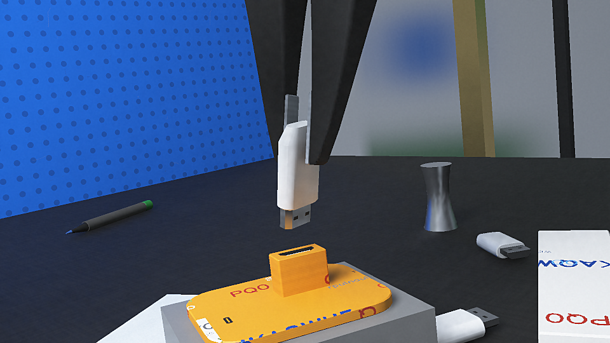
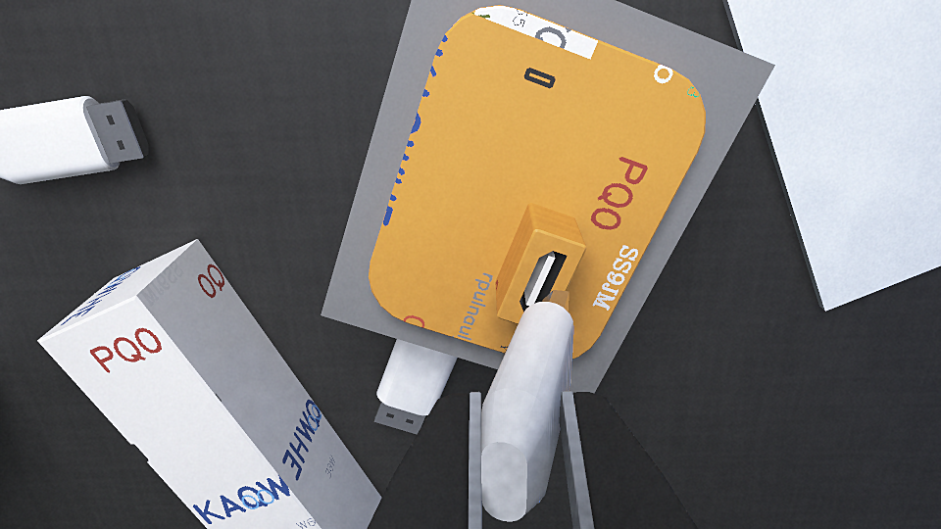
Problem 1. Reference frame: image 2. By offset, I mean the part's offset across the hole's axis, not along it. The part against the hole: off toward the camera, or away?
away
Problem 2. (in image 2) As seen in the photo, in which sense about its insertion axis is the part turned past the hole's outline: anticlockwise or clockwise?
anticlockwise
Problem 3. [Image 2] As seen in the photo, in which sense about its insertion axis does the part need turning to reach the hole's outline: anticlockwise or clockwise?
clockwise
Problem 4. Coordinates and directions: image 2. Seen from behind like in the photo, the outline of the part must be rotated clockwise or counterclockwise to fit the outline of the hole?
clockwise
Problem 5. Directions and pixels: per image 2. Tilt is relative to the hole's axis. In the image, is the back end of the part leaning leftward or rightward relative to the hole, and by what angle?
Leftward, 14°
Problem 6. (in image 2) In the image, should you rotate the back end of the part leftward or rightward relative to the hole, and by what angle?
Rightward, 14°
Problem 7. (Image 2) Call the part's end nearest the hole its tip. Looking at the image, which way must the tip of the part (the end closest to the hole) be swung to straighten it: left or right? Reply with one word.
left
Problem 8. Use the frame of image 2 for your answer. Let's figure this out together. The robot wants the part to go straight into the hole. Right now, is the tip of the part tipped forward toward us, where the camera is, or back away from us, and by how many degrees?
Back away from us, 6 degrees.
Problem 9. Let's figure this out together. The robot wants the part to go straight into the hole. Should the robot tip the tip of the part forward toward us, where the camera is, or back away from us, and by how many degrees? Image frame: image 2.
Forward toward us, 6 degrees.
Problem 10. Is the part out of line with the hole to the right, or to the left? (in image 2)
right
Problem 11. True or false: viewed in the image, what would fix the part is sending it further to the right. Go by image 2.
False
